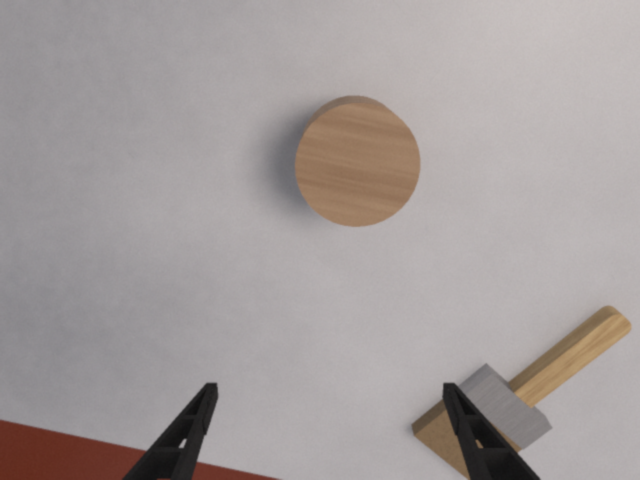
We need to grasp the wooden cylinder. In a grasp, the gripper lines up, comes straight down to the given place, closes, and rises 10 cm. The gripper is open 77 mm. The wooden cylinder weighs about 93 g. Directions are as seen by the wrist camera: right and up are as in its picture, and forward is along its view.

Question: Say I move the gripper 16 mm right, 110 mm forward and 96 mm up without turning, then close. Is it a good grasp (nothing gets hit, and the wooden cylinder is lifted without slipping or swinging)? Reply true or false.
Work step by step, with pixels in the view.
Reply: Open fingertips: (286, 160) and (424, 158)
Their height above the table: 19 mm
Way in: clear.
The fingers overlap it by 31 mm from their tips.
Width at the pads: 61 mm
Once gripped, the pads press on it head-on.
Weight: about 93 g
Center of mass: (355, 158), 3 mm horizontally from the middle of where it's gripped
The pads can hold that.
Answer: true
